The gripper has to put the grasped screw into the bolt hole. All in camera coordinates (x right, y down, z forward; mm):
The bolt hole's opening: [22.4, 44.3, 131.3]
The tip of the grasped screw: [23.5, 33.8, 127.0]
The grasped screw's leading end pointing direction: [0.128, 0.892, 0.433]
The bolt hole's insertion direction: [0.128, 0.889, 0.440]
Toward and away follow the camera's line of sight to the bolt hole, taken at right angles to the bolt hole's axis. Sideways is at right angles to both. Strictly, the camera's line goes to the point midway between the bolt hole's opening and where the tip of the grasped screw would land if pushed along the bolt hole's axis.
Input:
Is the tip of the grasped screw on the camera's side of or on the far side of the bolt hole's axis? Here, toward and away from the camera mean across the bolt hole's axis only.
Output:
far side

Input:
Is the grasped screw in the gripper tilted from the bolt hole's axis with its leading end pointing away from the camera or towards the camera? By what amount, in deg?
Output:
0°

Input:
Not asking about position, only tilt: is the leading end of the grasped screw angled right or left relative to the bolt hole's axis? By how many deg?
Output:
0°

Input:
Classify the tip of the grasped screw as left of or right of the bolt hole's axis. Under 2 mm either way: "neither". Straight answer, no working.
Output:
right
